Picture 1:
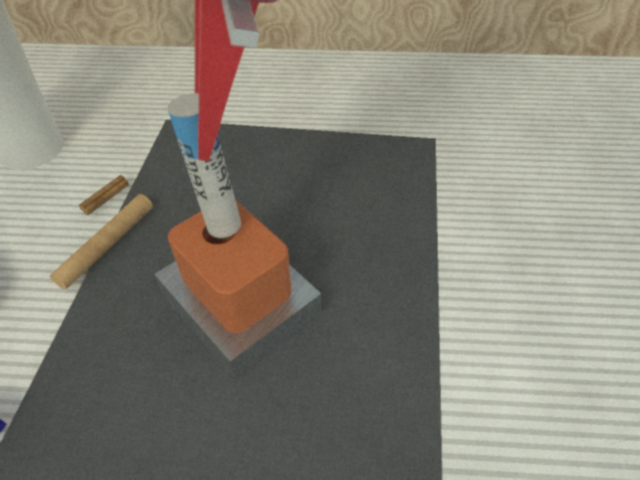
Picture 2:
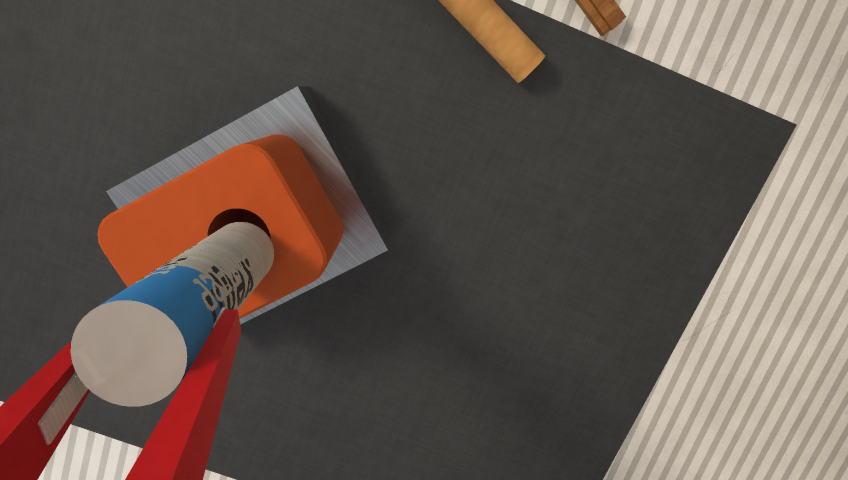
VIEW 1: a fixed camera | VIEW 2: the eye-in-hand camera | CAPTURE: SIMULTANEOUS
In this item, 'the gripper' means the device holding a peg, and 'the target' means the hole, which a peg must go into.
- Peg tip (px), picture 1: (224, 225)
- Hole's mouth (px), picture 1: (219, 231)
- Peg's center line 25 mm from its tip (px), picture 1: (215, 196)
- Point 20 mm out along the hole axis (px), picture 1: (214, 209)
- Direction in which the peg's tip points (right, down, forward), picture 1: [0.08, 0.68, 0.73]
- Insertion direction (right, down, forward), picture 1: [0.01, 0.65, 0.76]
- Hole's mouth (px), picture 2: (239, 239)
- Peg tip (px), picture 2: (242, 253)
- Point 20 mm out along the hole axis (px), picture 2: (219, 255)
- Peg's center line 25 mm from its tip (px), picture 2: (221, 271)
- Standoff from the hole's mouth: 3.3 mm
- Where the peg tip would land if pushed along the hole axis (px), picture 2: (244, 250)
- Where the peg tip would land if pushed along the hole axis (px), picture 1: (225, 228)

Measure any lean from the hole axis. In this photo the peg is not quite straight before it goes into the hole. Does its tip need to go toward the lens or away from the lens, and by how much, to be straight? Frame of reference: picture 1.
Away from the lens, 3°

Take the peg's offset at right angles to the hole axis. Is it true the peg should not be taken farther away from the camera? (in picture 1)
Yes

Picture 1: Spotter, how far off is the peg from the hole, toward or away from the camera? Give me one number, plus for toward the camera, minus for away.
-1.5 mm

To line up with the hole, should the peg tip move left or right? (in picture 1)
Left

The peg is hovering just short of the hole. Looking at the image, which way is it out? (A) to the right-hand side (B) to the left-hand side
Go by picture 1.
A

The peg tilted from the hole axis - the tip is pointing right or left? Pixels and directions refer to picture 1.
Right
